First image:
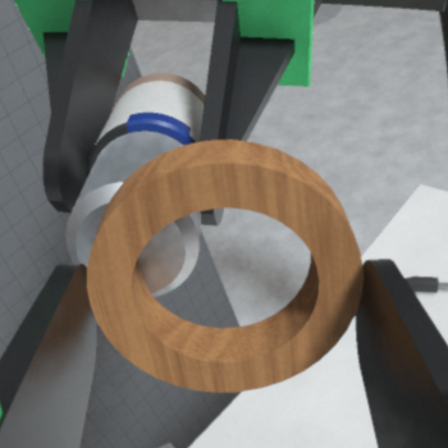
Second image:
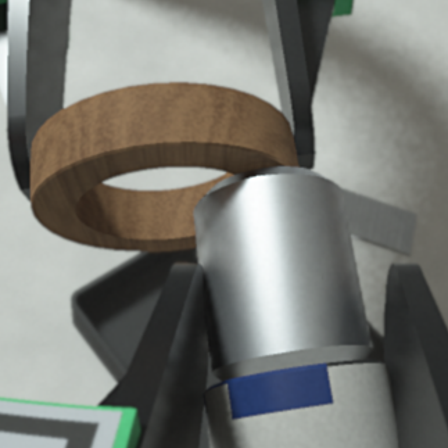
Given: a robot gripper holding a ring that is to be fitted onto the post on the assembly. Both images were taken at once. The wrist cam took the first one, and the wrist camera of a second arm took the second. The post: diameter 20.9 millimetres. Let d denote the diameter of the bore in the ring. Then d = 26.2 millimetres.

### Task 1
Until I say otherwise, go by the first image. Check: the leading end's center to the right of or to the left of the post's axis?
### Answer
Right

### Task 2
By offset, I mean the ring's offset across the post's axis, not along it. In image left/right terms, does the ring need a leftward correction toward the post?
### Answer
Yes
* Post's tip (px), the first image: (130, 250)
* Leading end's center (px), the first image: (224, 259)
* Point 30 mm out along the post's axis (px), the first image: (97, 384)
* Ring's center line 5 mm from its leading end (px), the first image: (225, 277)
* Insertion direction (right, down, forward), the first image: [-0.02, -0.35, 0.94]
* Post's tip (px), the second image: (266, 192)
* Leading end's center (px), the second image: (167, 207)
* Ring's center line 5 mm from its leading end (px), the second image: (164, 176)
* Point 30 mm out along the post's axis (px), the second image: (242, 21)
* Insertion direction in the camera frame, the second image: [0.16, 0.88, -0.45]
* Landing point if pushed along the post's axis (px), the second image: (167, 209)
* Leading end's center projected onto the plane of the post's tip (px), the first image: (224, 258)
